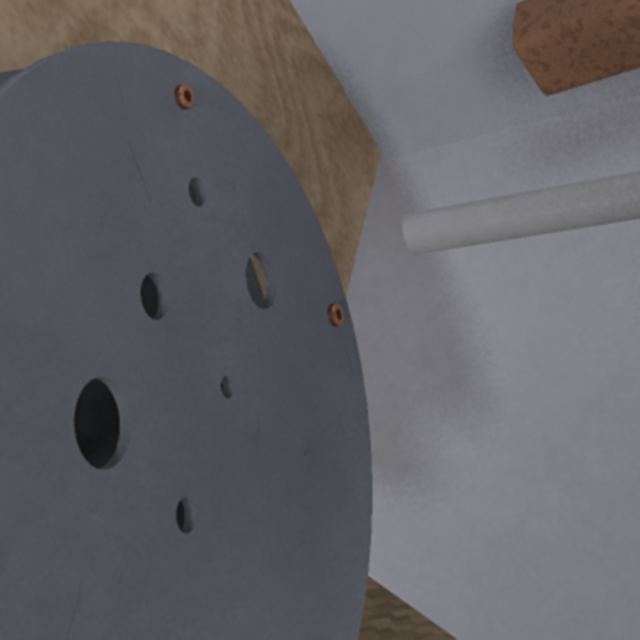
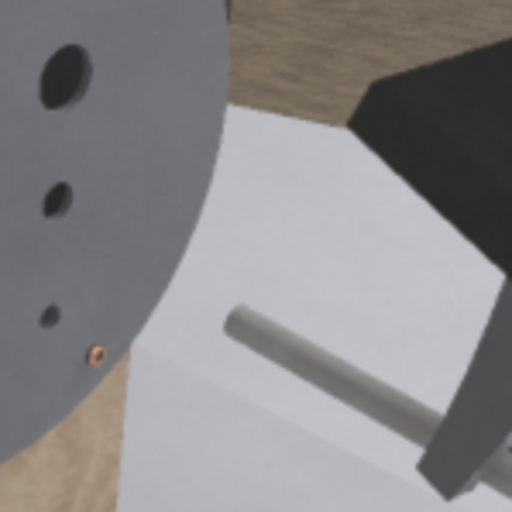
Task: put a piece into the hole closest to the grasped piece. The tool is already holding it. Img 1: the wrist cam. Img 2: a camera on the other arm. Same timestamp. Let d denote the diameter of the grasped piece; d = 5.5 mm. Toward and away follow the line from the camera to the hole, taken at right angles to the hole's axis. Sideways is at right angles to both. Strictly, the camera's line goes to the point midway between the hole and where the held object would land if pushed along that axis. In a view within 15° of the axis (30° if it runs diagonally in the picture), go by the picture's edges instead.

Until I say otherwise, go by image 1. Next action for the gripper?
Shift the piece 3 mm down in the image and 4 mm closer to the camera. Then slide it straight in.
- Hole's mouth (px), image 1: (154, 296)
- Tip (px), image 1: (411, 234)
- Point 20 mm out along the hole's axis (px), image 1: (267, 280)
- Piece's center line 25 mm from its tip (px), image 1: (609, 199)
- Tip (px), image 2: (236, 320)
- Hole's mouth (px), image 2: (57, 201)
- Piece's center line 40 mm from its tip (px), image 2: (457, 445)
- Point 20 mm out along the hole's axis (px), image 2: (142, 243)
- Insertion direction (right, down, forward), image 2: [-0.62, -0.31, 0.72]
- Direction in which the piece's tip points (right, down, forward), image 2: [-0.61, -0.34, 0.71]
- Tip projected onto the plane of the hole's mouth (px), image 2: (55, 227)
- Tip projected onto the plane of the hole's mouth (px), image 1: (165, 272)
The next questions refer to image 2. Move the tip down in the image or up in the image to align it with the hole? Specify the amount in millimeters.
Up, 4 mm
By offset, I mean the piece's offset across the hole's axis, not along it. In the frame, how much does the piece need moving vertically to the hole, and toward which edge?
4 mm, toward the top edge
